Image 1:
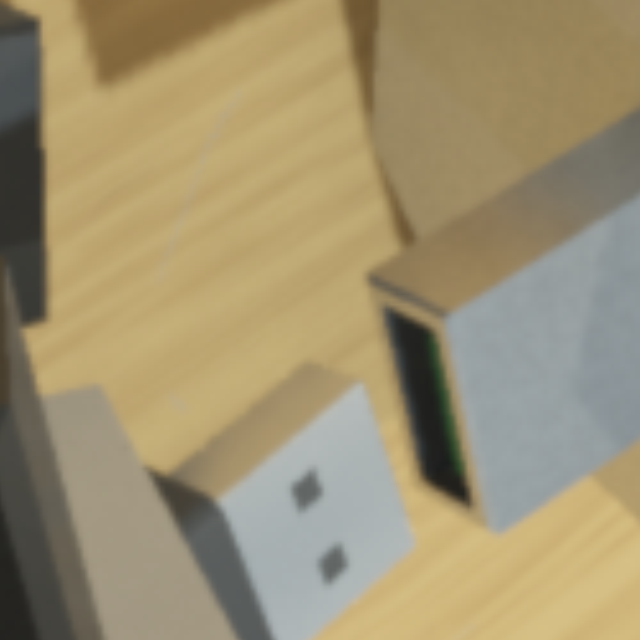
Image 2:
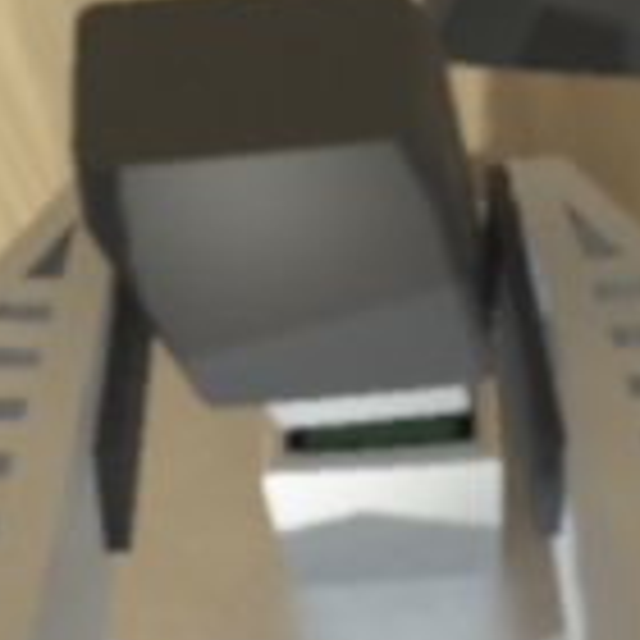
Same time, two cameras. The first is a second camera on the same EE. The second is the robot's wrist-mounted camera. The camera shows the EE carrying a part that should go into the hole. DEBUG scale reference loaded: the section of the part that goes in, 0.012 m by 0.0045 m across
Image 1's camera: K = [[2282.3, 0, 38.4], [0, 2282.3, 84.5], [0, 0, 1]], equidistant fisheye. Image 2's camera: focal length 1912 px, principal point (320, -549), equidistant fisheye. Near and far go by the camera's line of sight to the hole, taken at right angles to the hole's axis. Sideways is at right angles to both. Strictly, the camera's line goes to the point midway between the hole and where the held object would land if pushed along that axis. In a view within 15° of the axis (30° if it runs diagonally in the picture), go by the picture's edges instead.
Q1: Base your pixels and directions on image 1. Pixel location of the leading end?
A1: (364, 452)

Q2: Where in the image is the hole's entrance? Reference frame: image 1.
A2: (428, 408)

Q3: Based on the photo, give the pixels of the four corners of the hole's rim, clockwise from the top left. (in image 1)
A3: (379, 301), (436, 329), (475, 512), (420, 481)

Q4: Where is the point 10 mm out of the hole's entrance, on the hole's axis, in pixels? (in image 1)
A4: (286, 497)

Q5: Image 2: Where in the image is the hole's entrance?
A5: (379, 416)

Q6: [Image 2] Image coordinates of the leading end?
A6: (372, 386)

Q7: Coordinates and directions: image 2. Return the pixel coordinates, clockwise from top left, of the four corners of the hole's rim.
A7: (281, 388), (473, 375), (478, 442), (283, 455)

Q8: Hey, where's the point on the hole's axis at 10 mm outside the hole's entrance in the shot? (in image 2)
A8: (370, 349)

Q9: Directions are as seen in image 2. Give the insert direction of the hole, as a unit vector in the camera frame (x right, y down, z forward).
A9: [0.07, 0.80, 0.59]

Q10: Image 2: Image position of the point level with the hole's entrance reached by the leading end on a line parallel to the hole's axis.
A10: (376, 417)

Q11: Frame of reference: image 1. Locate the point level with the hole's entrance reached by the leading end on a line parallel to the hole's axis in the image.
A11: (429, 411)

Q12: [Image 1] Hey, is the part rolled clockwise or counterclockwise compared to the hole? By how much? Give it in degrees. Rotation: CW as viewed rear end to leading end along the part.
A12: 0°

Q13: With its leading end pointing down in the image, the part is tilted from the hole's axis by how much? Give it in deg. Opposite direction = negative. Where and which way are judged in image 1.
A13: -8

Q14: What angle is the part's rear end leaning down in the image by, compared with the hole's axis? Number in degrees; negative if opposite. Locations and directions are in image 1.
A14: 8

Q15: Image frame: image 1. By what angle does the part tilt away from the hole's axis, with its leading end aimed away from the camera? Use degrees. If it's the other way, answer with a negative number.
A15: 2

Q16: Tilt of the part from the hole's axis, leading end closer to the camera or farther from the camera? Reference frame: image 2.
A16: Farther
